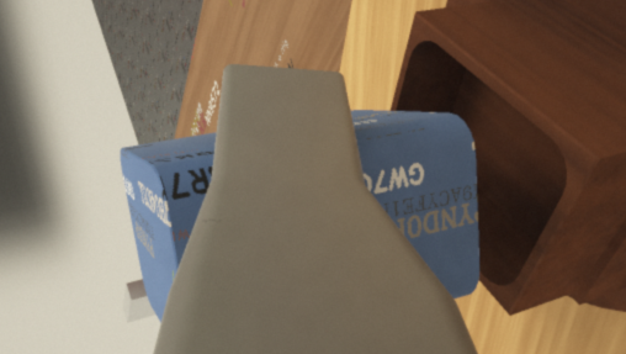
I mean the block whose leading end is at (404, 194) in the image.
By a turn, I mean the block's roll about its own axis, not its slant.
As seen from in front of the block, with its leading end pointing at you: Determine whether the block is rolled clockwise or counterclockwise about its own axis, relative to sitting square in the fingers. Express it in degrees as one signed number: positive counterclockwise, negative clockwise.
-31.5
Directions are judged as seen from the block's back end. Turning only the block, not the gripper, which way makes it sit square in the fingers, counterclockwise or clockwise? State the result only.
Clockwise
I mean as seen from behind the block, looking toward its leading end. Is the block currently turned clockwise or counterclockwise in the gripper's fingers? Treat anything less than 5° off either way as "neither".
Counterclockwise
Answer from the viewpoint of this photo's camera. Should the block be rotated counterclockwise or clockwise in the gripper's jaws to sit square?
Clockwise
